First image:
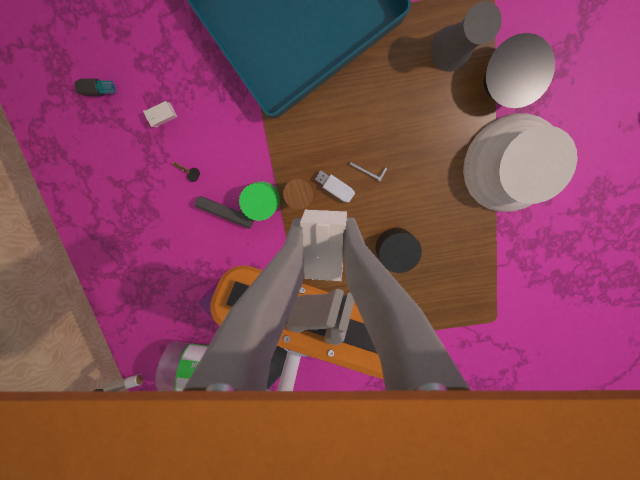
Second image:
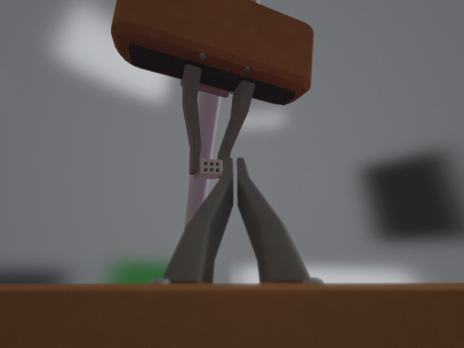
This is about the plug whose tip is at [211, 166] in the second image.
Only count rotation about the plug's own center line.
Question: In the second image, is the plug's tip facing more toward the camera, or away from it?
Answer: toward
